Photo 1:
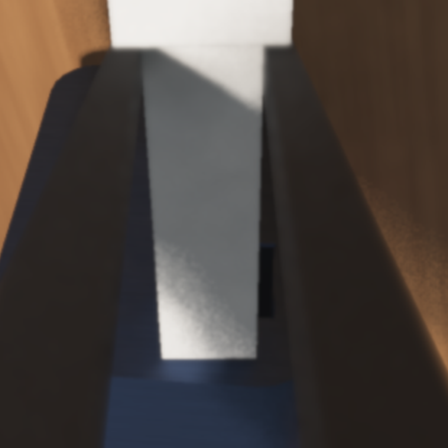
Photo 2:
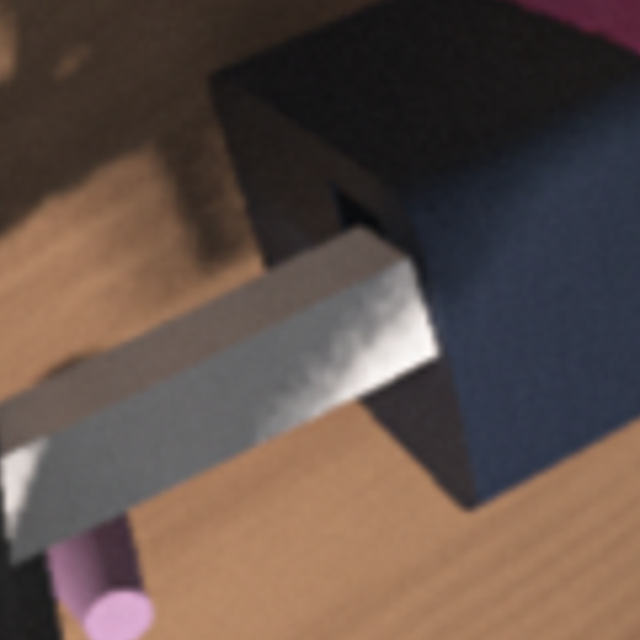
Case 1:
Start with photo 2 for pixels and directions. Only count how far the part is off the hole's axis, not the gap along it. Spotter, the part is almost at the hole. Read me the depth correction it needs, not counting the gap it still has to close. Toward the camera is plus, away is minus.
-6.7 mm
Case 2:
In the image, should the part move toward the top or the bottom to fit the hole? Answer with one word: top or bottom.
top
